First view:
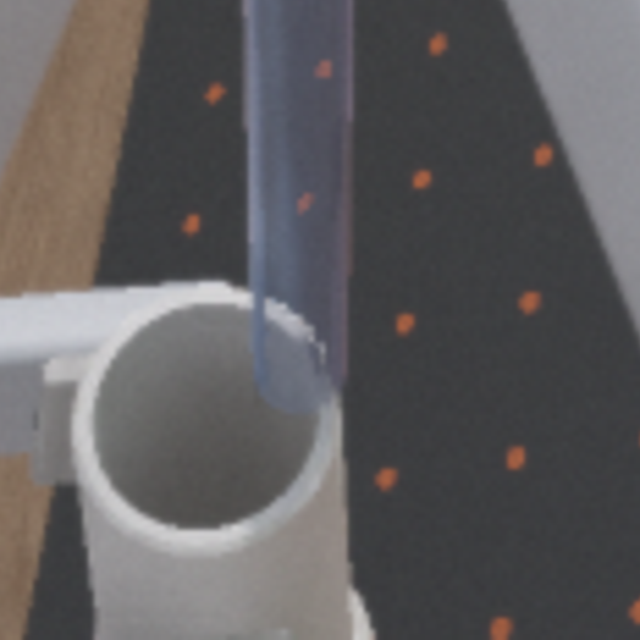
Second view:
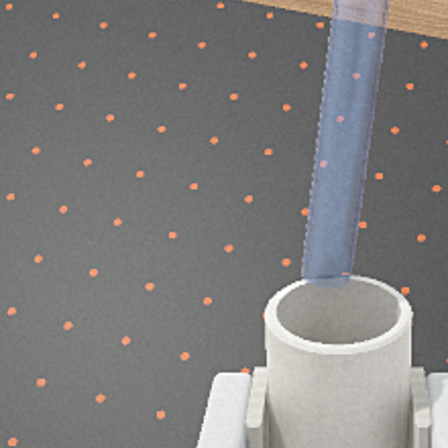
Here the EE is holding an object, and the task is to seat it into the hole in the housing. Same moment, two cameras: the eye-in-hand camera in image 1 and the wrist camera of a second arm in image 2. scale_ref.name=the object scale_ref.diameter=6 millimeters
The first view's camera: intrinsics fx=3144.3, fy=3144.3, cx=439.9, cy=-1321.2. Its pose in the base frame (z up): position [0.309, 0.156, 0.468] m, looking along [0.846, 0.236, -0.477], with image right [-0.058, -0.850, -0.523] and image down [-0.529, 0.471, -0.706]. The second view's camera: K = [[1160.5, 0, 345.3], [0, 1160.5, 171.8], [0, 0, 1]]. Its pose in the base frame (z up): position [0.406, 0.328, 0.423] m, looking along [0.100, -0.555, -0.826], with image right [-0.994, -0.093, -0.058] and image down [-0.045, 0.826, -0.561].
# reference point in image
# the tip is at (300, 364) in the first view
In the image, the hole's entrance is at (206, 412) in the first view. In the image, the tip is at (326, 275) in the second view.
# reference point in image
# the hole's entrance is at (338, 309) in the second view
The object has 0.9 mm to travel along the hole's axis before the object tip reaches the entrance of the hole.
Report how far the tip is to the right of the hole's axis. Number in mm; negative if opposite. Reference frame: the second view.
-1.4
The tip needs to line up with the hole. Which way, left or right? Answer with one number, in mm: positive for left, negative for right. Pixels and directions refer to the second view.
-1.4
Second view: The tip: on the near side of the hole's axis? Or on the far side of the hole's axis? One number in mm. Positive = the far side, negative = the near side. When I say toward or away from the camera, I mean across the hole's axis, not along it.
6.2
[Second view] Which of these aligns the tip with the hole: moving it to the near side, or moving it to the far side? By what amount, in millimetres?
6.2 mm to the near side
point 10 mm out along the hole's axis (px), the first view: (197, 322)
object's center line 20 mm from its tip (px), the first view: (299, 215)
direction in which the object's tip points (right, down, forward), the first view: [-0.03, 0.78, 0.63]
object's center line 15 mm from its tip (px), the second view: (340, 161)
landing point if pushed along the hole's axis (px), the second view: (326, 282)
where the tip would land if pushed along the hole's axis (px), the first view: (300, 372)
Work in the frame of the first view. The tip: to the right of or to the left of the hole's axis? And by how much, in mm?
6.1 mm right
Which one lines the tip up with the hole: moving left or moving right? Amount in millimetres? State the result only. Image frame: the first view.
6.1 mm left
